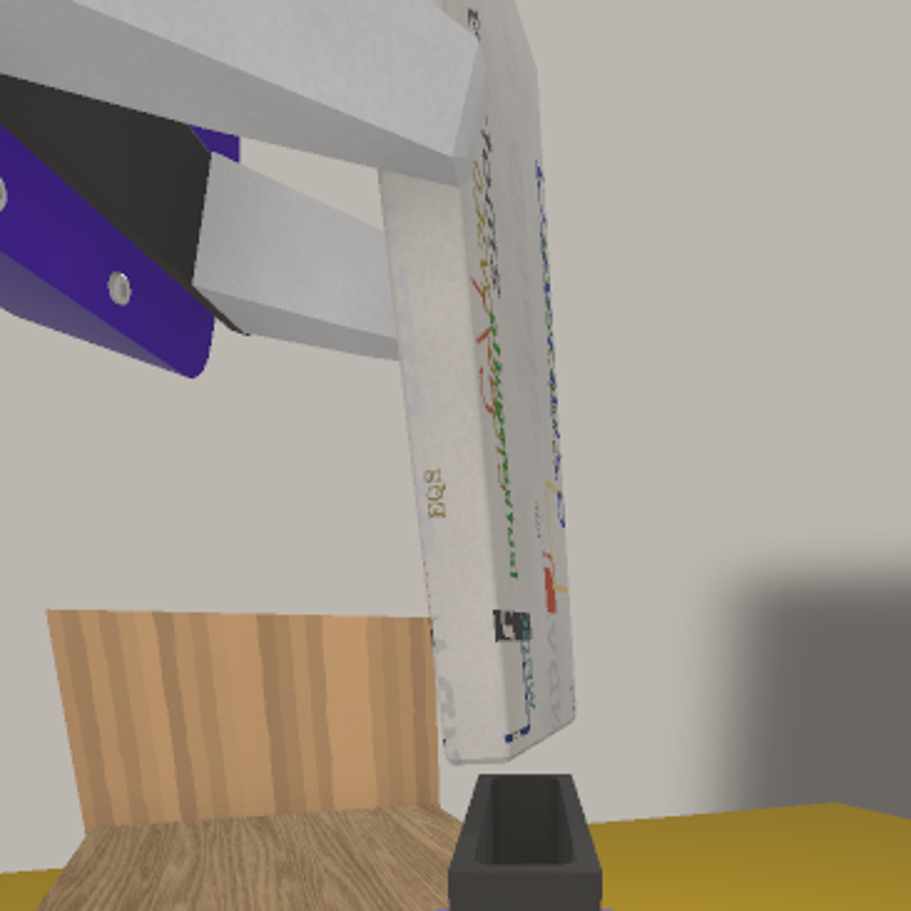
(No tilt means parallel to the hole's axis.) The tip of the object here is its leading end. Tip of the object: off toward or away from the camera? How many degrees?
Toward, 1.5°

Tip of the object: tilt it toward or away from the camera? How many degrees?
Away, 1.5°

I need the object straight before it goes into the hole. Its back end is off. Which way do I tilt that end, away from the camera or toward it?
Toward the camera.

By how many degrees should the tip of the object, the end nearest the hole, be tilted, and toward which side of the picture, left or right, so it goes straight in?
4.8° to the left

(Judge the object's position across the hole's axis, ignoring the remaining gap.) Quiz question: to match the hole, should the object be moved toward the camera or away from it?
Toward it

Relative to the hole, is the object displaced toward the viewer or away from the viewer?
Away from the viewer

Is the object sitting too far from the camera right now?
Yes
